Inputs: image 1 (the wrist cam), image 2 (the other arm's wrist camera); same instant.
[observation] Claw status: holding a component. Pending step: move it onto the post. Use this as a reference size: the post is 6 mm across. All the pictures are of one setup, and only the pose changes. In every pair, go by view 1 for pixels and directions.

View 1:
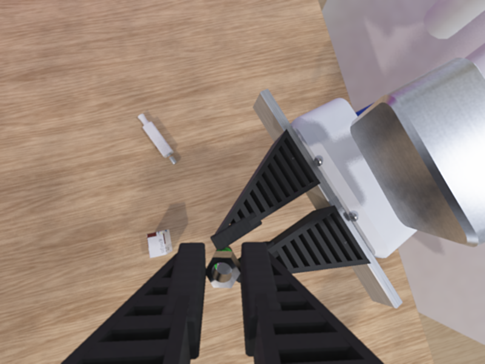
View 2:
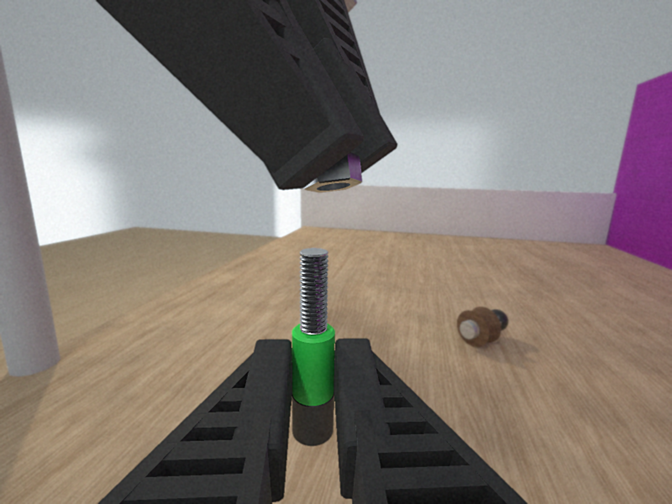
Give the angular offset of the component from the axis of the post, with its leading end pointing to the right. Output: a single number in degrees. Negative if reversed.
+9
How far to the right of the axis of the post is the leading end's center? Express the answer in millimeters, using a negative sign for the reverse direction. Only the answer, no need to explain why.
+0.1
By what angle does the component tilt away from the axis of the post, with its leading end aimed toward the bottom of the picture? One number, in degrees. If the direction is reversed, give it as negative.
-14
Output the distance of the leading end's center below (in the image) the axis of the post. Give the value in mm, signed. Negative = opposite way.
-4.1
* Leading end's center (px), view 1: (224, 265)

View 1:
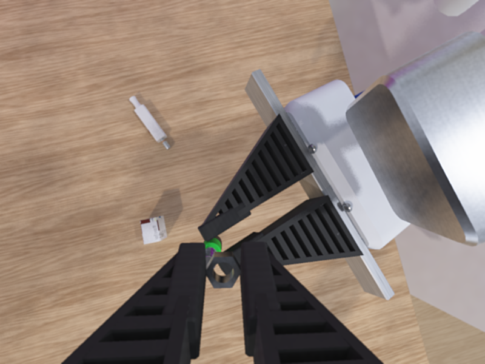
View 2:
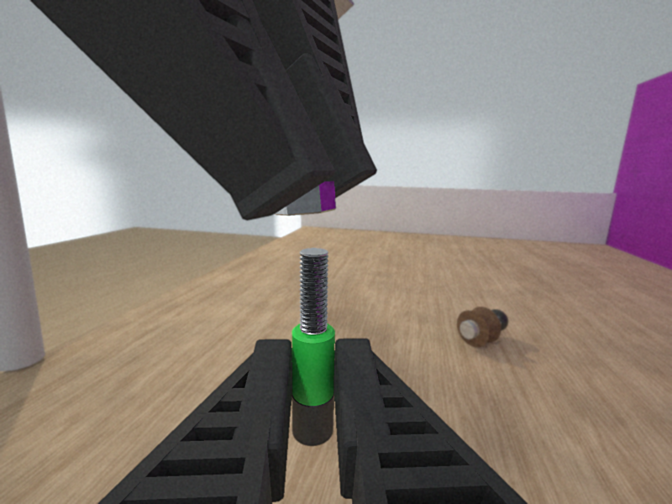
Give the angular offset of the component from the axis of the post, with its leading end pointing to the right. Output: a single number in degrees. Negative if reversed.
0
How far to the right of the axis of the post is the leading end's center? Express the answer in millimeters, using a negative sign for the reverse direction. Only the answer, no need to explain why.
+5.7
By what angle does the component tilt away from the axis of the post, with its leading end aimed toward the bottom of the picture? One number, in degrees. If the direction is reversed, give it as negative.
-7
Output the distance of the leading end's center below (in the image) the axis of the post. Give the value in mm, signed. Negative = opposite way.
-1.5
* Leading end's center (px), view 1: (223, 266)

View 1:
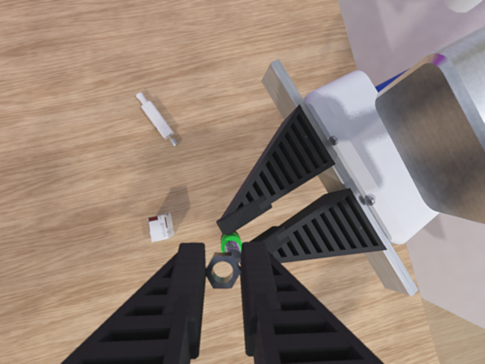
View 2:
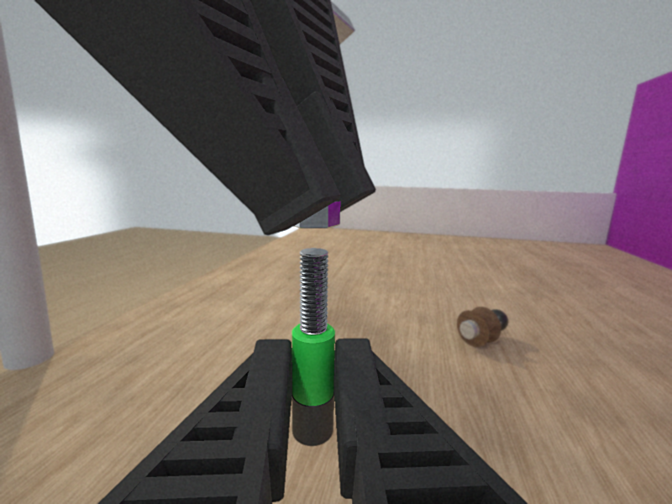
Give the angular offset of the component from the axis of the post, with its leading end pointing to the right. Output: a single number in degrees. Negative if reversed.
+2
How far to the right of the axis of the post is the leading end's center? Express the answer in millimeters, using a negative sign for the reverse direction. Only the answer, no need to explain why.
-3.5
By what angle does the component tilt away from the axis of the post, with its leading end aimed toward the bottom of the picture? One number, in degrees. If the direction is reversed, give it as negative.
-2
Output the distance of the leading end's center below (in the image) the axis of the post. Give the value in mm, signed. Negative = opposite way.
+2.2
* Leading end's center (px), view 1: (223, 267)

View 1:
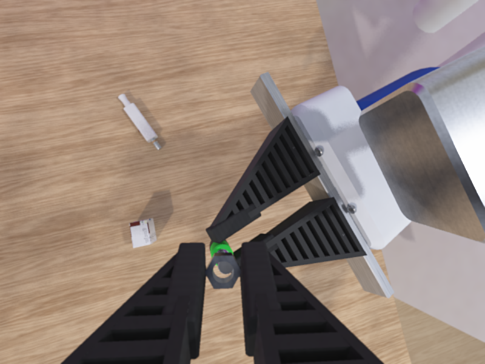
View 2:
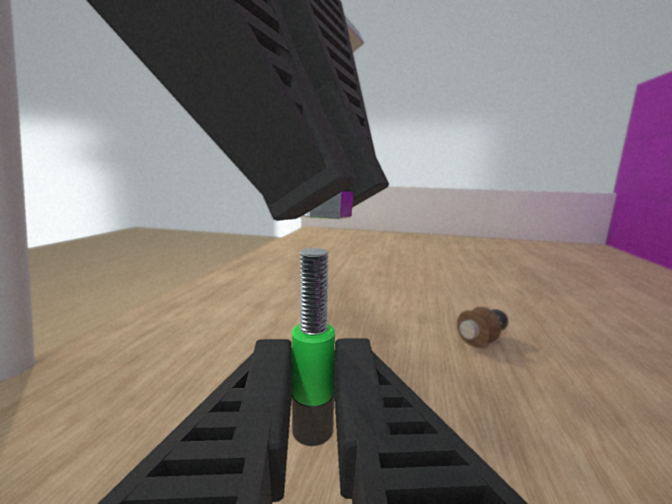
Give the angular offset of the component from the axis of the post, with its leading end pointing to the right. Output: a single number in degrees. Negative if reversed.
+5
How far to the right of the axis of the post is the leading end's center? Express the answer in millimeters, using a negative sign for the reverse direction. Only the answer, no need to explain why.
-1.6
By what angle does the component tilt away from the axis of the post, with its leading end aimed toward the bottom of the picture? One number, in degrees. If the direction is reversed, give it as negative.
-1
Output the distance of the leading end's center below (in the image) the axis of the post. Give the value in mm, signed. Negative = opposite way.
-1.3
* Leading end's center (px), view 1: (223, 267)

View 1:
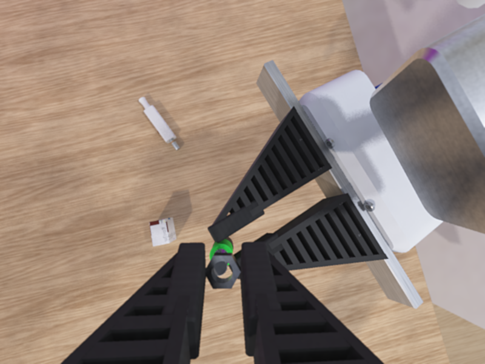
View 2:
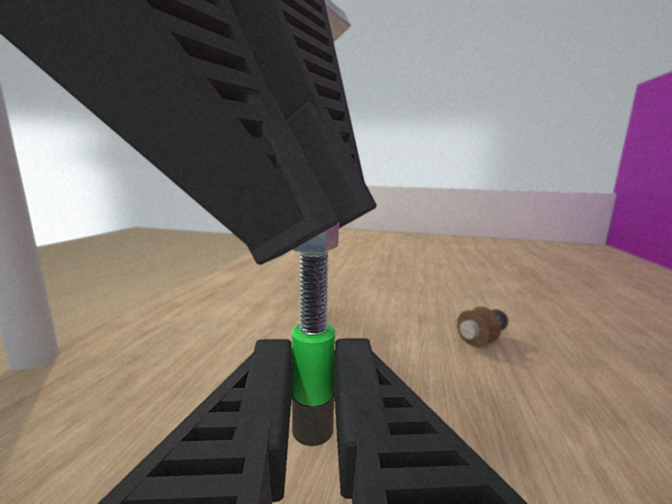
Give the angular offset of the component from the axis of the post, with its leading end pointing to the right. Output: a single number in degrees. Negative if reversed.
+3
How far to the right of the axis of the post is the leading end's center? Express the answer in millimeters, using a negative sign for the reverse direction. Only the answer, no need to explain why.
+1.8
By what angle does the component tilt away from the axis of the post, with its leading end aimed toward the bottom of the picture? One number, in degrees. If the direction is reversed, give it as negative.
+1
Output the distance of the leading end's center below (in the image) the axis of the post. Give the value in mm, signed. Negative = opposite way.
-0.1
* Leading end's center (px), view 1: (223, 267)
